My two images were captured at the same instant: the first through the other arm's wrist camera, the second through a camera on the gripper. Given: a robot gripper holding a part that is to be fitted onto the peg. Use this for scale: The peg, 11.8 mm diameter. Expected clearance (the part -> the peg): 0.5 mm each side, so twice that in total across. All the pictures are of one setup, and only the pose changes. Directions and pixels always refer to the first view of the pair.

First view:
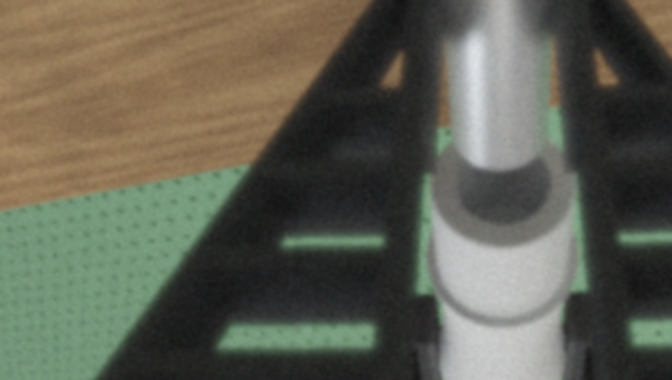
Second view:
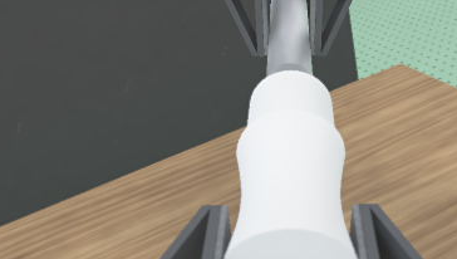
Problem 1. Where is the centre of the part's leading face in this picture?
(502, 181)
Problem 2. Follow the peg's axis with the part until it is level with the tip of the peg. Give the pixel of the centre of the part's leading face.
(502, 130)

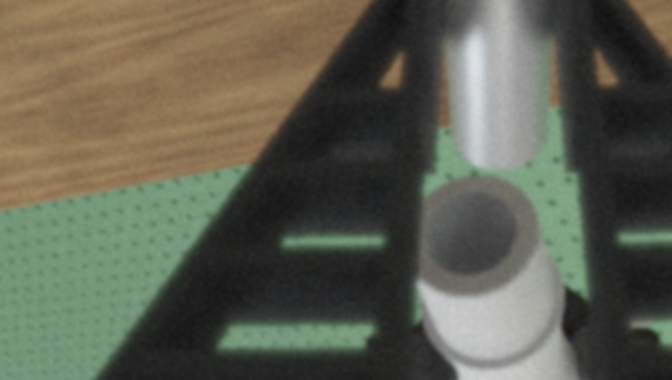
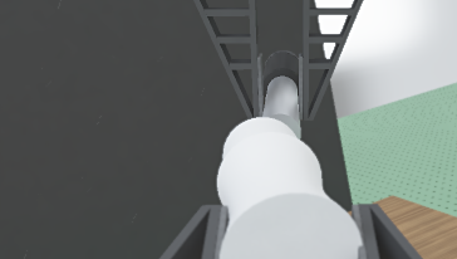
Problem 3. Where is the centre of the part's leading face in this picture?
(471, 232)
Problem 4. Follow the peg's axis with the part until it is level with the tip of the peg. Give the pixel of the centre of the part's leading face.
(466, 137)

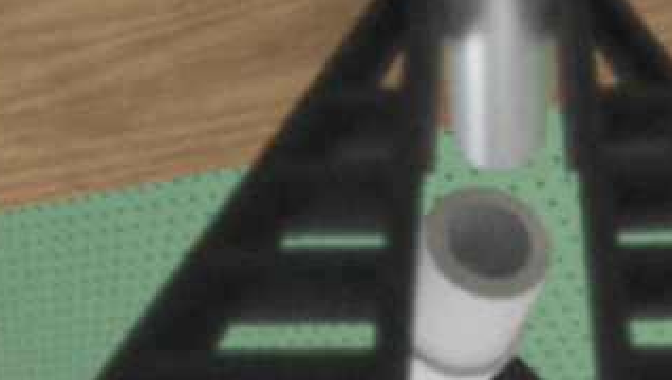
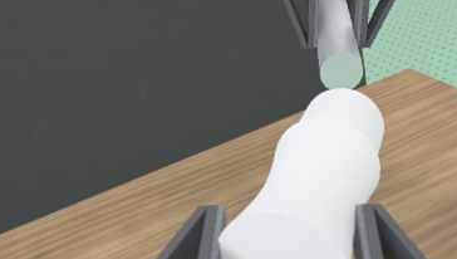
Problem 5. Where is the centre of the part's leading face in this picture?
(489, 239)
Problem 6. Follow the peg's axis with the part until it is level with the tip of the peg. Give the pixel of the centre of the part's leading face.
(485, 125)
